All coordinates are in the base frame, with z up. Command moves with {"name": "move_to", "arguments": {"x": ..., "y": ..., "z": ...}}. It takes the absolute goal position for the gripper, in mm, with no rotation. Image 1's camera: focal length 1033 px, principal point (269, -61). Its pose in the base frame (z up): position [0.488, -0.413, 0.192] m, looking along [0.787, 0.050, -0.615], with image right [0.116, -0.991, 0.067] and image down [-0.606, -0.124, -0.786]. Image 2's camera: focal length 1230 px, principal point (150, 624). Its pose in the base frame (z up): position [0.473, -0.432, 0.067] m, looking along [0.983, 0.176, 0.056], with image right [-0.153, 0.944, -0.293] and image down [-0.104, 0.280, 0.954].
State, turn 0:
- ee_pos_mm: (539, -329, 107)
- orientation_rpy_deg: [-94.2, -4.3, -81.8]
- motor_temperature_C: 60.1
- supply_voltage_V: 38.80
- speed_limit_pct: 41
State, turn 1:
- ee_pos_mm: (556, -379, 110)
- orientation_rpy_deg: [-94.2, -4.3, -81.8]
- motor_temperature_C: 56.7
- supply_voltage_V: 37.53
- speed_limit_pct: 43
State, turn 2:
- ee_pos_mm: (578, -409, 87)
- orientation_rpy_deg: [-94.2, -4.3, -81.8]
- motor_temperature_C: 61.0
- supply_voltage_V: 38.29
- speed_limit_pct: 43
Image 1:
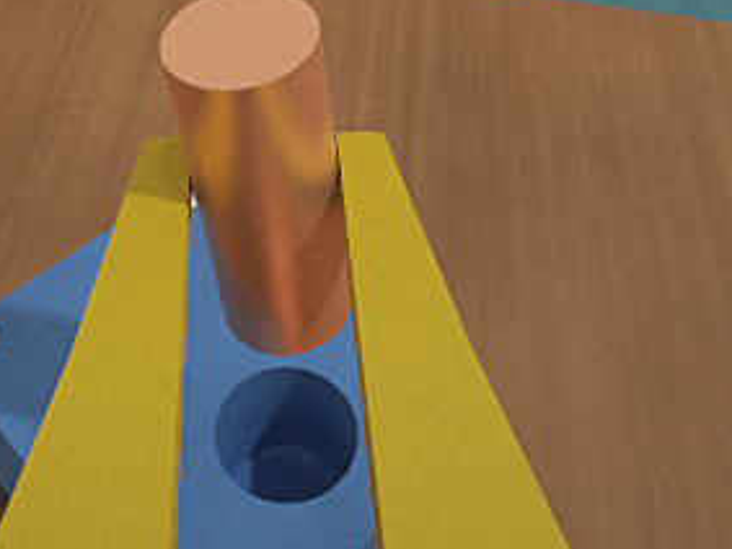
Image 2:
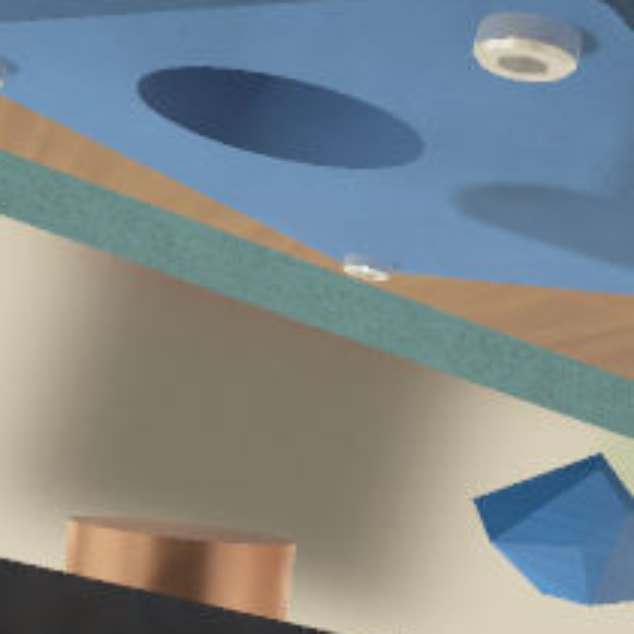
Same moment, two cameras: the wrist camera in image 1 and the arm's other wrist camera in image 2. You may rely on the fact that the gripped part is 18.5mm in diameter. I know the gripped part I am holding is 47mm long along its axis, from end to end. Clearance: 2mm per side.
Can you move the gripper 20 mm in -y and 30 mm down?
{"name": "move_to", "arguments": {"x": 578, "y": -429, "z": 57}}

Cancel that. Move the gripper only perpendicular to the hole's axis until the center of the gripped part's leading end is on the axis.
{"name": "move_to", "arguments": {"x": 578, "y": -409, "z": 87}}
